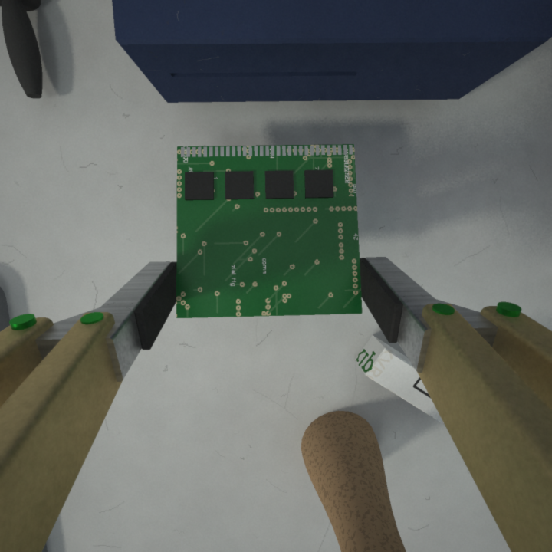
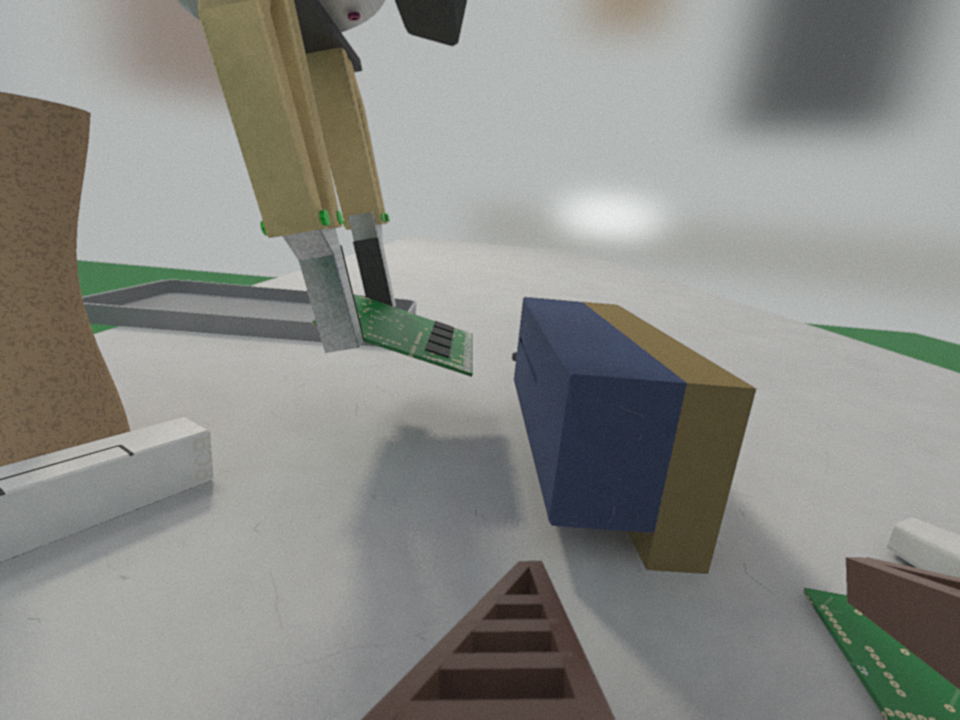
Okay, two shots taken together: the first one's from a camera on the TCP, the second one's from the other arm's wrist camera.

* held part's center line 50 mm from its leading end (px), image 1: (269, 284)
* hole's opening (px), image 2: (527, 356)
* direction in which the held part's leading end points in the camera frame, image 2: [0.94, 0.31, 0.10]
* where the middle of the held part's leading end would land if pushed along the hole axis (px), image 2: (527, 356)
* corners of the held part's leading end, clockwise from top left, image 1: (180, 146), (351, 143), (349, 146), (181, 148)
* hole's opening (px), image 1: (264, 74)
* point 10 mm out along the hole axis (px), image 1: (265, 105)

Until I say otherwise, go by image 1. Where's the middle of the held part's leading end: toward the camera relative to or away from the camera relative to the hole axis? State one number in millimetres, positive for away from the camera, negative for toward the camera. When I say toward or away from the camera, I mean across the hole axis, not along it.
0.0
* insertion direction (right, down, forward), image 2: [1.00, 0.08, 0.04]
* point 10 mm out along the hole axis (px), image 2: (504, 355)

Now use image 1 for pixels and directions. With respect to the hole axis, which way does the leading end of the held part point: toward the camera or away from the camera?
away

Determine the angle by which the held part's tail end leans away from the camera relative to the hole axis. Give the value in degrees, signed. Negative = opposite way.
-14
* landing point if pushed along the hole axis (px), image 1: (264, 74)

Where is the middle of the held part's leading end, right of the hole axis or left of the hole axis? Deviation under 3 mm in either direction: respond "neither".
neither
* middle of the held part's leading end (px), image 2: (472, 352)
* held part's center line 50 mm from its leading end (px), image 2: (360, 315)
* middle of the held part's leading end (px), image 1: (266, 146)

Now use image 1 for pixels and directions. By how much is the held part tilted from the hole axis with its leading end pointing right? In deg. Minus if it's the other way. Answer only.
0

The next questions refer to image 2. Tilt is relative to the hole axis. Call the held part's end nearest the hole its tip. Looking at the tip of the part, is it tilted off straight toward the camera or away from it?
Away

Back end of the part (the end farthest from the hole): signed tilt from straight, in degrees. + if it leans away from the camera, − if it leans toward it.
-4°
